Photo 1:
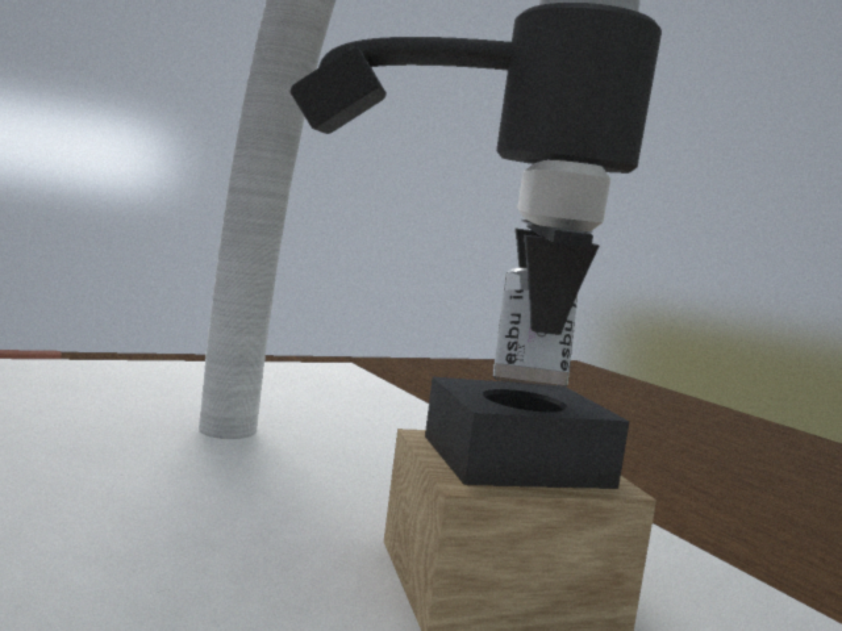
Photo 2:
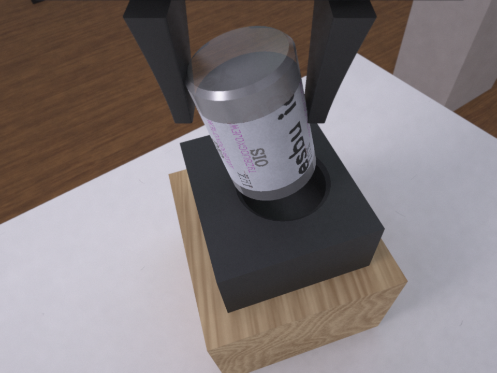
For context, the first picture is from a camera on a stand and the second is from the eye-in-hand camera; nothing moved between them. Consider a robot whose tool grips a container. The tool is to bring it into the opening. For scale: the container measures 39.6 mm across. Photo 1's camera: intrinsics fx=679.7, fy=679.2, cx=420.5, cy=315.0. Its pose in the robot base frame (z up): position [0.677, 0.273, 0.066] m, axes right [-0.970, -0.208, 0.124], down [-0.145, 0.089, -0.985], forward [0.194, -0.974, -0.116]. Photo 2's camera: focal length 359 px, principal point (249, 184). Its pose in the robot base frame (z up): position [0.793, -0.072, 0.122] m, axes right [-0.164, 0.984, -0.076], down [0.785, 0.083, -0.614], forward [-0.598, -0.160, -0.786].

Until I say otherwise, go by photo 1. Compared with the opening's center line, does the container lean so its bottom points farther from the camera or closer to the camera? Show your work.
If it were straight, the container would be seen about 79° from end-on
It's seen about 89° from end-on
Its top leans 89 - 79 = 10° farther from the camera, so its bottom points closer to the camera
Final answer: closer

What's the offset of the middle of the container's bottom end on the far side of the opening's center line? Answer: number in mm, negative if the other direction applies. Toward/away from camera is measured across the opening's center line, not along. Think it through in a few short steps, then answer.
Photo 1: bottom at (529, 384), opening at (524, 400)
Photo 2: bottom at (273, 167), opening at (282, 181)
Let g be the gap along the axis, d the offset away from photo 1's camera, and s the offset to the right in photo 1
s ≈ 1.4 mm
In photo 1 it looks 8.6 mm out along the axis: 0.98 g + 0.22 d = 8.6
In photo 2 it looks -4.1 mm across the axis (right is positive): -1.0 d + 0.09 s = -4.1
Solving: g = 7.8 mm, d = 4.2 mm
Final answer: 4.2
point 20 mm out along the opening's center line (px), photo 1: (530, 363)
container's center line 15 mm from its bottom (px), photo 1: (532, 356)
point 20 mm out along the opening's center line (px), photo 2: (282, 152)
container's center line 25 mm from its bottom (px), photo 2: (260, 129)
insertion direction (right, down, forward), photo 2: [0.08, 0.61, 0.79]
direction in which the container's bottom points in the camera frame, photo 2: [0.26, 0.59, 0.76]
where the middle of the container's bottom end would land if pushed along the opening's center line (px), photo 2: (273, 178)
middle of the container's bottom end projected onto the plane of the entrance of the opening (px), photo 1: (527, 398)

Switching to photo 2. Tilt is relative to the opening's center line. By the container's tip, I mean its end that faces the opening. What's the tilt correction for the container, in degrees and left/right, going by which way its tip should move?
11° left

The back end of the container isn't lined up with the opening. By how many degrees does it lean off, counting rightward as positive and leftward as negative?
-11°
